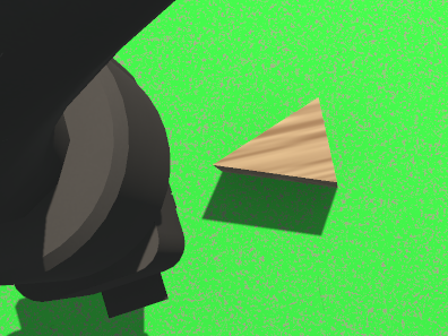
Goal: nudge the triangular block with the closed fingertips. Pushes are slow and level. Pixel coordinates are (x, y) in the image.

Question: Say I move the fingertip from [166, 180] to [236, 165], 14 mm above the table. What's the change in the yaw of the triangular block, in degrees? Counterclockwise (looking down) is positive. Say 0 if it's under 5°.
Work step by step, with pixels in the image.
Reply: In the image, it goes mostly right.
The center of mass is at [291, 152].
The push's line passes through the center of mass.
Pushing right, through the center of mass, slides it with almost no turn.
Answer: 0
